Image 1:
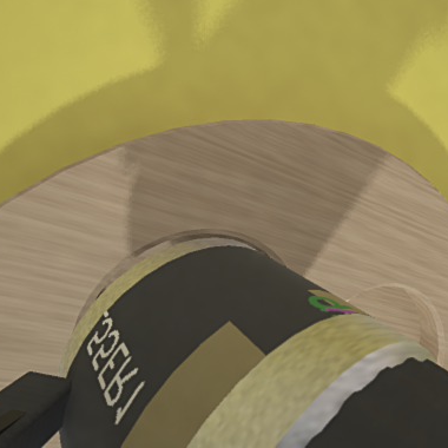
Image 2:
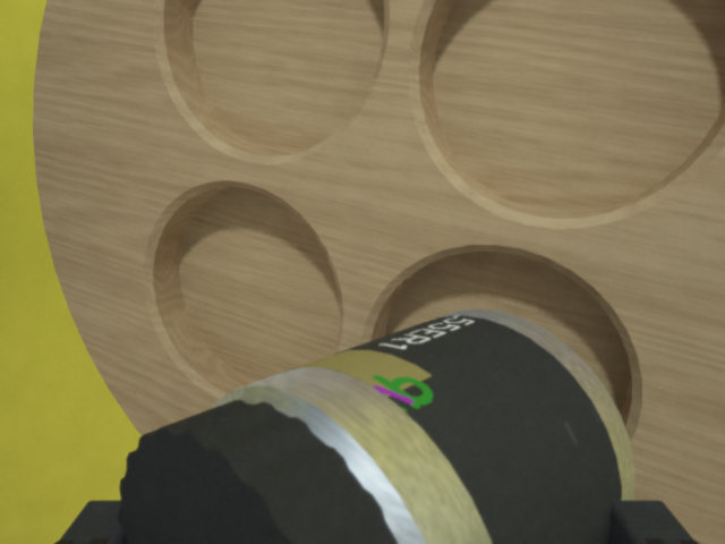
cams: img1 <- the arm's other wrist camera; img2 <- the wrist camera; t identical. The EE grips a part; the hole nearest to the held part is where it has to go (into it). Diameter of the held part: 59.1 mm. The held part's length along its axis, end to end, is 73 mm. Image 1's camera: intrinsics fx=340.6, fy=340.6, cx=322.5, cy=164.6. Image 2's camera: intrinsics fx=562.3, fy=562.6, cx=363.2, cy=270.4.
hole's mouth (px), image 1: (199, 336)
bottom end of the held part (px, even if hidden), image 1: (188, 340)
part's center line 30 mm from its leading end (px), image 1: (245, 411)
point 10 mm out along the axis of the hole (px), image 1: (202, 352)
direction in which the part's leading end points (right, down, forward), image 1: [-0.69, -0.14, 0.71]
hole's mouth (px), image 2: (487, 381)
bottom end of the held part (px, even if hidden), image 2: (498, 436)
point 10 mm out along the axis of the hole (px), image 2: (479, 398)
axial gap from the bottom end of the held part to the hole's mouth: 14.9 mm
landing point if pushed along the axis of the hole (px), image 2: (508, 407)
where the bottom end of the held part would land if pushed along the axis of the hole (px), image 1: (186, 316)

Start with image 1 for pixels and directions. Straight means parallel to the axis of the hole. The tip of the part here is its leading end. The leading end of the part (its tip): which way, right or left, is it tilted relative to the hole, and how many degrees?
Left, 18°

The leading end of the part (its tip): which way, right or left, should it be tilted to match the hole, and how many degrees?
Right, 18°

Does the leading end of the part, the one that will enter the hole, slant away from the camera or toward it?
toward

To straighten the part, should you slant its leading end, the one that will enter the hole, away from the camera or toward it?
away

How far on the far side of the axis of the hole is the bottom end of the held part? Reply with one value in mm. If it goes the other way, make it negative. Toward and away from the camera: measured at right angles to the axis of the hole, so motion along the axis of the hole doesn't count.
-7.5

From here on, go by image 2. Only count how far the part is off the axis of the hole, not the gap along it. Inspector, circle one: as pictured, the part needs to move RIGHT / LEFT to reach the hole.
Left

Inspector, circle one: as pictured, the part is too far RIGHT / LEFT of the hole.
Right

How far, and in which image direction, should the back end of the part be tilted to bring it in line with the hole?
20° to the right
